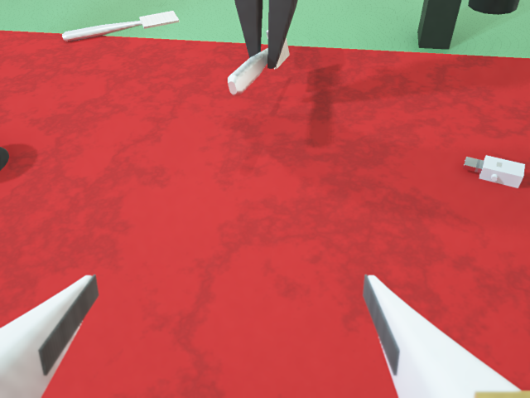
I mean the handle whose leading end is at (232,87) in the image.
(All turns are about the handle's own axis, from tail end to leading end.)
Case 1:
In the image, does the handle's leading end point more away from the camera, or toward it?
Toward

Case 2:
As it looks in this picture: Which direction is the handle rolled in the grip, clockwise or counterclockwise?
Counterclockwise

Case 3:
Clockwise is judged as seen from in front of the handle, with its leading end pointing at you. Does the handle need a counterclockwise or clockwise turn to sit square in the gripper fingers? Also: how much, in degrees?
Clockwise, 15°

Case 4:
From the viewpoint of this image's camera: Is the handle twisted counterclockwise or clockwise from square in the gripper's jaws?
Counterclockwise
